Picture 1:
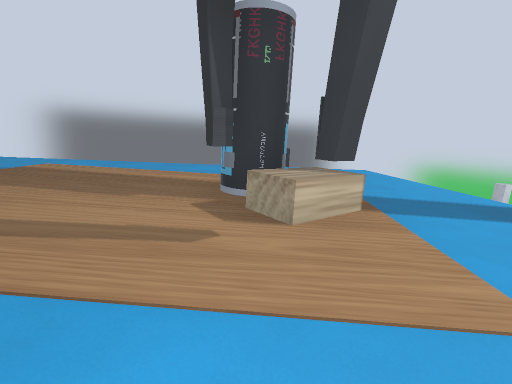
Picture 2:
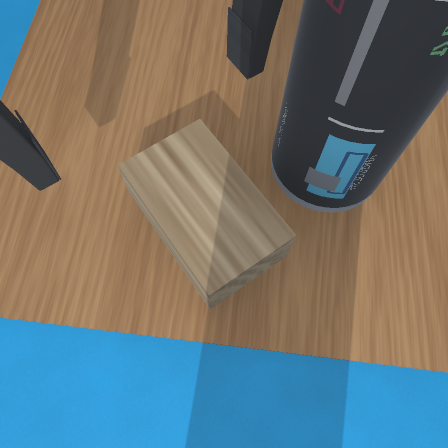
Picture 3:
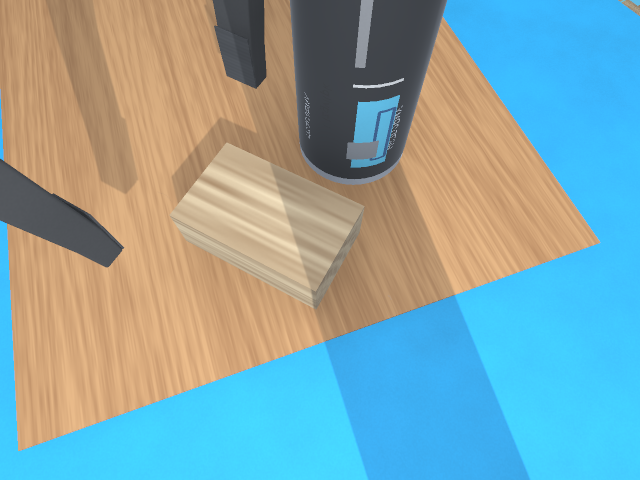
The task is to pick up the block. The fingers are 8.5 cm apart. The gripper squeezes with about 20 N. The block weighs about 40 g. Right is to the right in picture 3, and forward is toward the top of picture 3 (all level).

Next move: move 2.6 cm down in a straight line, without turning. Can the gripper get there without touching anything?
Yes.
